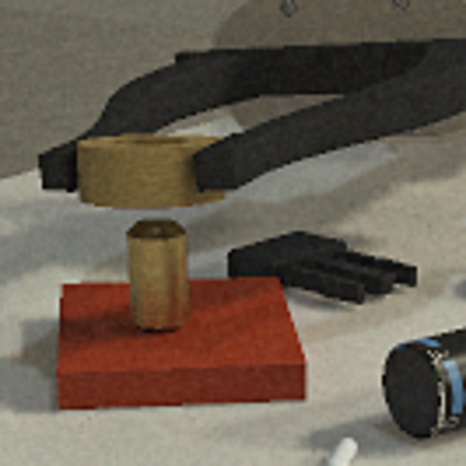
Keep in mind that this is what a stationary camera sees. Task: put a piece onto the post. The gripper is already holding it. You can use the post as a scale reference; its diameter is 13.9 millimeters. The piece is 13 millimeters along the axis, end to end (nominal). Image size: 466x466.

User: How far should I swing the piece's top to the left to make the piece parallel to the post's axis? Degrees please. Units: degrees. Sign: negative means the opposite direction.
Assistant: 0

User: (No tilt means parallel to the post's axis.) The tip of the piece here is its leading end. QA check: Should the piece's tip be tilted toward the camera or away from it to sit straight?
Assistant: The tip should be tilted 7° away from the camera.

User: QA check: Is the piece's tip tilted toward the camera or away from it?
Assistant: The tip is tilted 7° toward the camera.

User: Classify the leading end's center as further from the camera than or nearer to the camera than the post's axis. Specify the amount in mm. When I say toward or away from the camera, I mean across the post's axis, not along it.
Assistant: Unclear from this view: somewhere between 6 mm nearer and 8 mm further. A closer look or another angle would help.

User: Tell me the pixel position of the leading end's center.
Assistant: (152, 198)

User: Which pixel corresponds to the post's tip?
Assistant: (156, 223)

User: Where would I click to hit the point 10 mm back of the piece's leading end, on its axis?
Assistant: (151, 154)

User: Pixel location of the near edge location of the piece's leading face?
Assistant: (153, 208)

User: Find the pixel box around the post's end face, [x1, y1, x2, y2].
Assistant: [135, 218, 177, 229]

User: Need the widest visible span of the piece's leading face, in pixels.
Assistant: 145

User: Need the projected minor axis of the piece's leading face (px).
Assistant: 18

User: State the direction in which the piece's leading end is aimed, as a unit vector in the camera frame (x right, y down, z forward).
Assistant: [0.01, 0.95, 0.33]

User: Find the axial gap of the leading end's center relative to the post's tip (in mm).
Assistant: 6

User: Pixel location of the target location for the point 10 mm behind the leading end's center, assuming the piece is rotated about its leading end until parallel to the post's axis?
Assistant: (151, 155)

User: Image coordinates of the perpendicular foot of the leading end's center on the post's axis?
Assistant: (155, 198)
